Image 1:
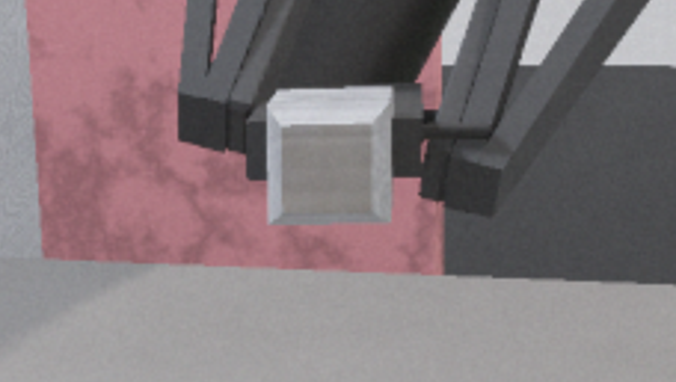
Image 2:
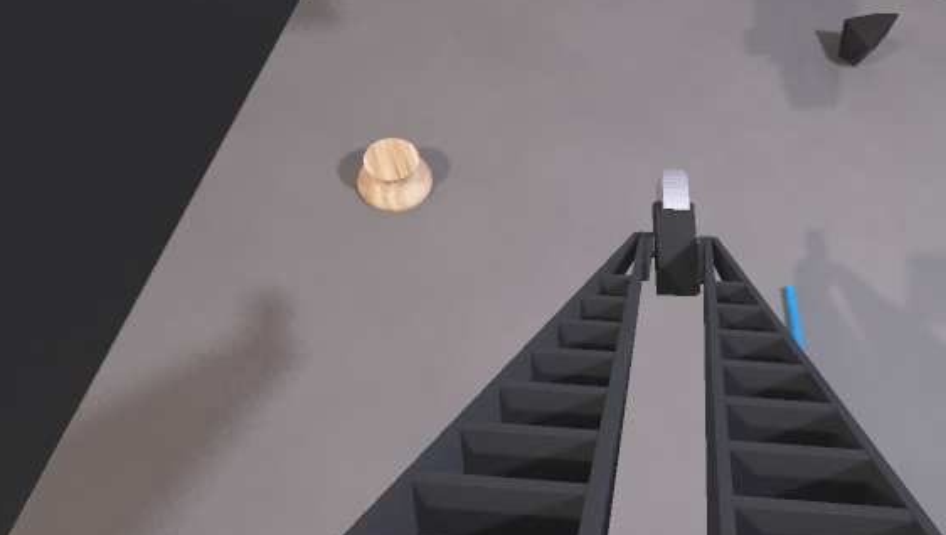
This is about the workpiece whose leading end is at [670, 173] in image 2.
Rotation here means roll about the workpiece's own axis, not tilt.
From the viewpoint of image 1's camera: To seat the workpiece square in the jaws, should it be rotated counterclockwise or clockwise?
clockwise
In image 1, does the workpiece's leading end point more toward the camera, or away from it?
toward
